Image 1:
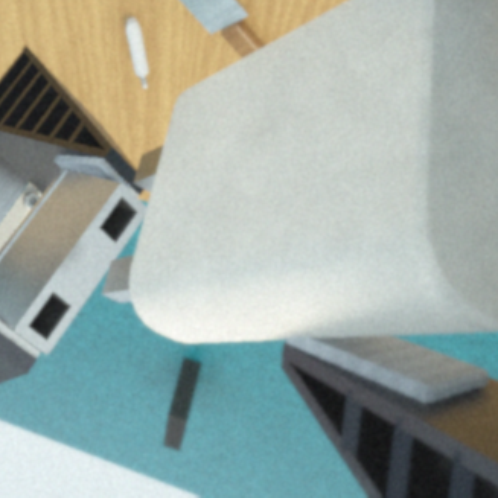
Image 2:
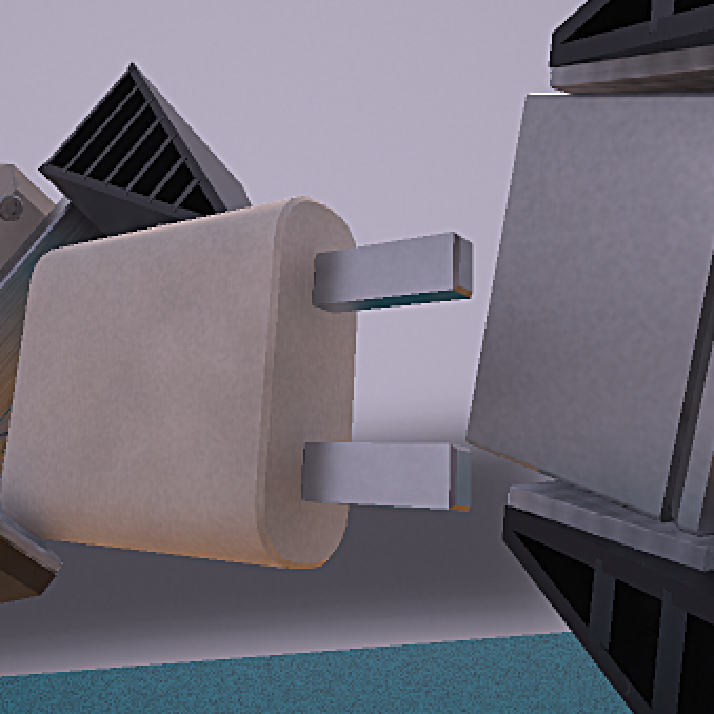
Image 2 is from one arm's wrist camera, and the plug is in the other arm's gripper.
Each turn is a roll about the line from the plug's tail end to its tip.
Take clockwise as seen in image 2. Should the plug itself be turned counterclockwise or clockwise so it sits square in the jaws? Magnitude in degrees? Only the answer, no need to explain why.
clockwise, 23.8 degrees
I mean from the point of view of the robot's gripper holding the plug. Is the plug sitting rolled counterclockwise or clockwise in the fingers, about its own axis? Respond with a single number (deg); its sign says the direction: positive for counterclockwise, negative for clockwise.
-23.8
